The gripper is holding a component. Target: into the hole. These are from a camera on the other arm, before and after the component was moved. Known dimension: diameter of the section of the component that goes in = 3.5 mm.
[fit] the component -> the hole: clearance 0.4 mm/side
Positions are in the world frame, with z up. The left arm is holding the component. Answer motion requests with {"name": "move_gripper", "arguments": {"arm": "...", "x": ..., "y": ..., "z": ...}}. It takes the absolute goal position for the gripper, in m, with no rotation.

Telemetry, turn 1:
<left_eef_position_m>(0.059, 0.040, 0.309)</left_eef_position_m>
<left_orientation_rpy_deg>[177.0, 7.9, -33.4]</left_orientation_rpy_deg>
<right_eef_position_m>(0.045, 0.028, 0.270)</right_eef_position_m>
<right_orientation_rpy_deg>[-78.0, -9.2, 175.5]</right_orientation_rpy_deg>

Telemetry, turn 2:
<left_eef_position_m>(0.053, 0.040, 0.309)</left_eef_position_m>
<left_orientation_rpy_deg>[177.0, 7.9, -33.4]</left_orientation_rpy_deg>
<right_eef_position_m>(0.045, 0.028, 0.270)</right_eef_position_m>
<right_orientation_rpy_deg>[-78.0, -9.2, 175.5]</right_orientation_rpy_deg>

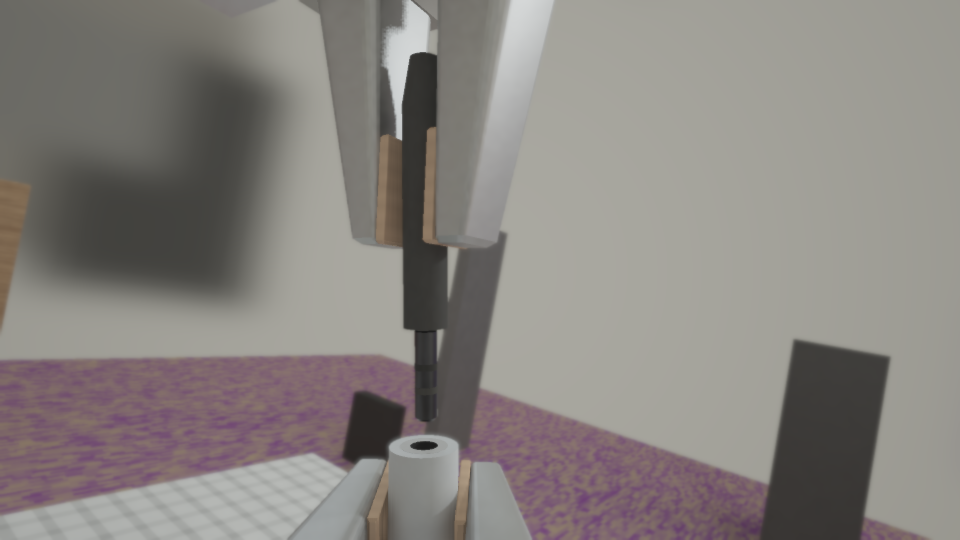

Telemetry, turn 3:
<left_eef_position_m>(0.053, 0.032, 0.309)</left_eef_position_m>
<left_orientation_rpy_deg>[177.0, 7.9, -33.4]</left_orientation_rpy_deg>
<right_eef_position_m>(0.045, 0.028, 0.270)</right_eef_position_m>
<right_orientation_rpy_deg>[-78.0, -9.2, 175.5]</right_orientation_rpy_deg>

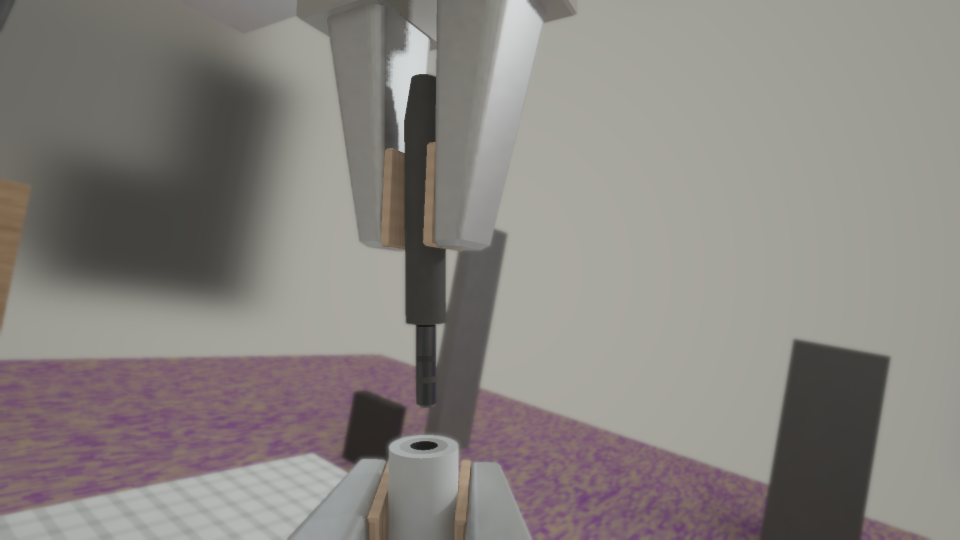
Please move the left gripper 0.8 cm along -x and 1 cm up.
{"name": "move_gripper", "arguments": {"arm": "left", "x": 0.045, "y": 0.032, "z": 0.319}}
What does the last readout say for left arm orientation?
[177.0, 7.9, -33.4]
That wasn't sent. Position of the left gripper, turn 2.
(0.053, 0.040, 0.309)
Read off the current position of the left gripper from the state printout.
(0.053, 0.032, 0.309)
